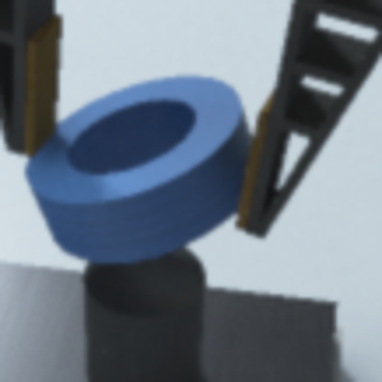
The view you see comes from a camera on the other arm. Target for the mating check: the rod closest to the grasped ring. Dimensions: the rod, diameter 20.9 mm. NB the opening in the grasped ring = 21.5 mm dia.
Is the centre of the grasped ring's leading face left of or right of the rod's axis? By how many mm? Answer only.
1.3 mm right
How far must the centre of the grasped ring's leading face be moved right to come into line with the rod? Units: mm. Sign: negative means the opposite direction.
-1.3
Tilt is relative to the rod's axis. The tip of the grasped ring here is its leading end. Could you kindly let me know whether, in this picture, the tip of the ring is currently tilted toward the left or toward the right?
The tip is tilted toward the right.
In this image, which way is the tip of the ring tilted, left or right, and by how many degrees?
Right, 18.9 degrees
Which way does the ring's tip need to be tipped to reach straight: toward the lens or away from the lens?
Away from the lens, by 6.5°.
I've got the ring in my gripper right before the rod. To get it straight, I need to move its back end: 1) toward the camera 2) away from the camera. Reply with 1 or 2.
1
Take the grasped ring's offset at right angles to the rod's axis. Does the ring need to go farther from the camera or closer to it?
Closer to the camera, by 3.4 mm.
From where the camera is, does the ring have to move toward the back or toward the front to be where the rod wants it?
front
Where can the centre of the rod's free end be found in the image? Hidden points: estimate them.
(144, 275)
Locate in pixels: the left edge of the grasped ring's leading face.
(51, 224)
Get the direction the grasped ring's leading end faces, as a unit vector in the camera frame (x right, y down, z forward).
[0.34, 0.77, 0.53]
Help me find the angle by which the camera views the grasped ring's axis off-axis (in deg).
60.2
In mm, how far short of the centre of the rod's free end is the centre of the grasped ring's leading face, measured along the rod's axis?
14.3 mm
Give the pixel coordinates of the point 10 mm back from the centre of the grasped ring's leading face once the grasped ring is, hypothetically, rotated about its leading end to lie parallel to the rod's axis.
(154, 145)
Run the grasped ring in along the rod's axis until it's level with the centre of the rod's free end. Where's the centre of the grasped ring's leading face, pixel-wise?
(152, 261)
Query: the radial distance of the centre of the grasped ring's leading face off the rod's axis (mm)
3.7
